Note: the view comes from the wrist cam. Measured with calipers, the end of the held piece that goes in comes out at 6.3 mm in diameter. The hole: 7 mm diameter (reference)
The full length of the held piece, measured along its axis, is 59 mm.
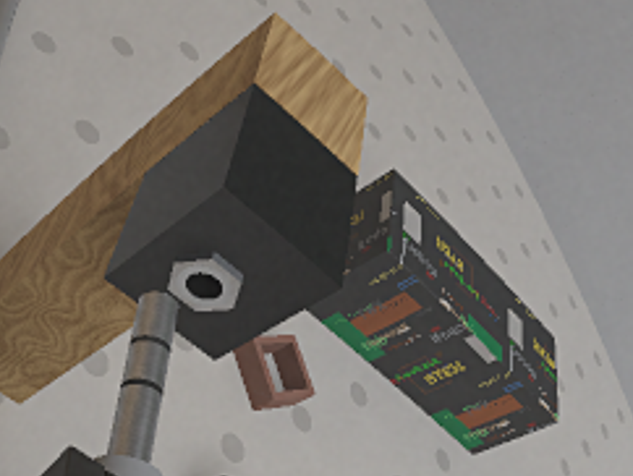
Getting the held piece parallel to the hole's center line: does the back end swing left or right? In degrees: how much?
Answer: 6° left
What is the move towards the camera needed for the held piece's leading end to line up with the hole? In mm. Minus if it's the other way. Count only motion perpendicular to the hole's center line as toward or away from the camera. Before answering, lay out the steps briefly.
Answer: Tip at [159, 299], hole at [204, 286]
Gap along the axis ≈ 19.0 mm
Pushed straight in, it lands at [185, 221]
Its miss has a component of 56.7 px towards the camera
Scale that way ≈ 4.01 px/mm
Offset = 56.7 / 4.01 = 14.1 mm
Answer: -14.1
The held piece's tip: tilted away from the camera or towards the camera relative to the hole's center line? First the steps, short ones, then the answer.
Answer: Tip at [159, 299]
20 mm back along its center line: [137, 410]
If it were straight, that would be at [126, 397]
The difference has a component of 10.0 px away from the camera
At about 3.98 px/mm, that's 10.0 / 3.98 = 2.5 mm
Its back end leans asin(2.5 / 20) = 7° that way, so its tip points towards the camera
Answer: towards
